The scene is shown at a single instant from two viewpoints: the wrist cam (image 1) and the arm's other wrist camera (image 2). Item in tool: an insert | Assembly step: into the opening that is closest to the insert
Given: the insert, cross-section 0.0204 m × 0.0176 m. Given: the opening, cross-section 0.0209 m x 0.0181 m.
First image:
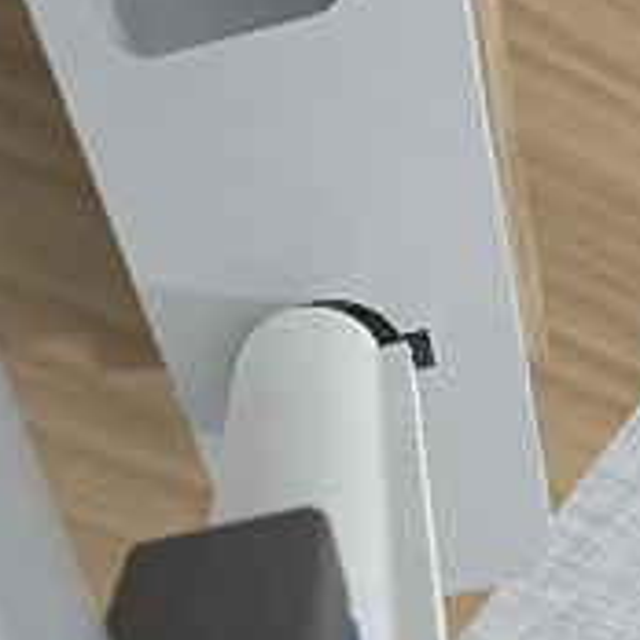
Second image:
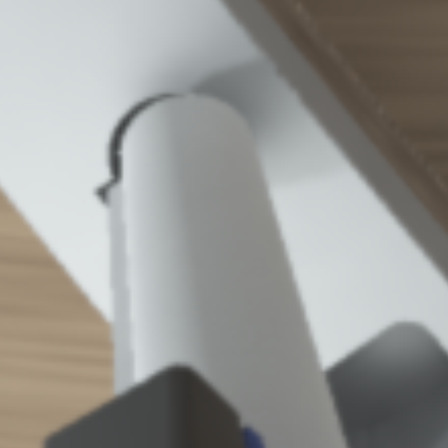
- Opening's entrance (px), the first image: (330, 370)
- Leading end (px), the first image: (311, 384)
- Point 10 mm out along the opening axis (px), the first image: (332, 423)
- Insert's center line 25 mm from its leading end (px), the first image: (307, 473)
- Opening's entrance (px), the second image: (174, 157)
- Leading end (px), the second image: (188, 153)
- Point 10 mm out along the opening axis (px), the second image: (170, 174)
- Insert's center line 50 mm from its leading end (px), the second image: (225, 363)
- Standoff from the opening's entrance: 2 mm
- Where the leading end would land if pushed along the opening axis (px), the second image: (189, 149)
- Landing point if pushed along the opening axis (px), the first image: (311, 372)

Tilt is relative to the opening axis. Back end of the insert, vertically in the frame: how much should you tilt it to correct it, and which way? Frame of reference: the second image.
13°, up

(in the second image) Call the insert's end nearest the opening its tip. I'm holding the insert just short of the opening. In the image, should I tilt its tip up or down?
Down

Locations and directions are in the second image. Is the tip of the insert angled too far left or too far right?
Too far left

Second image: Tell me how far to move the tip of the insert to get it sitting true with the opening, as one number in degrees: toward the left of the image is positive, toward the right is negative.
-7°

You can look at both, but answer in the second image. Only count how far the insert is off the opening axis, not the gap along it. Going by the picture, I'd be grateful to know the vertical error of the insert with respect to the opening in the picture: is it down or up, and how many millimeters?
Up, 1 mm

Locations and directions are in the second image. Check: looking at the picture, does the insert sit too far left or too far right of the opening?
Too far right

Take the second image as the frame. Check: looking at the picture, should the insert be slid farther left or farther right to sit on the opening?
Farther left
